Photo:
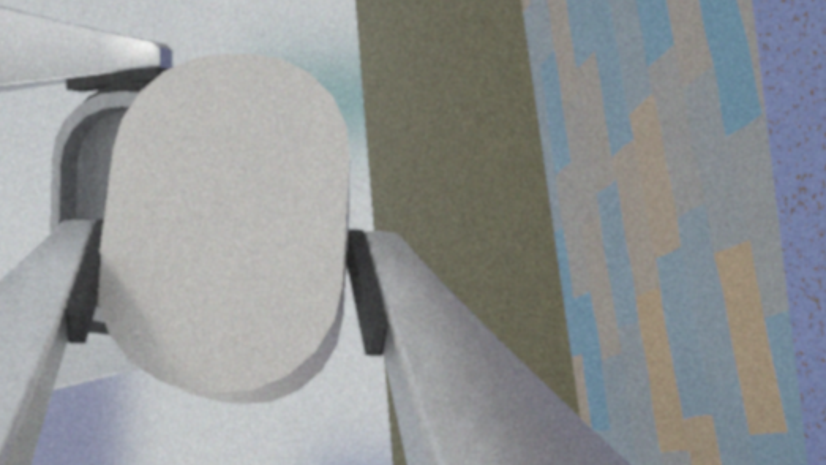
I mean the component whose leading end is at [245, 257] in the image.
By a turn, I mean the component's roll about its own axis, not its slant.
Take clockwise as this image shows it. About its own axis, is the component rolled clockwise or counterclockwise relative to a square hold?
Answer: clockwise
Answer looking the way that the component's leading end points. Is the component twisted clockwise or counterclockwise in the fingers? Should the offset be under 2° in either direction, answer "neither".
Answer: clockwise
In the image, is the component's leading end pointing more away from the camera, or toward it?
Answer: away
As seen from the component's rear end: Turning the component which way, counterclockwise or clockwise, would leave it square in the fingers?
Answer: counterclockwise
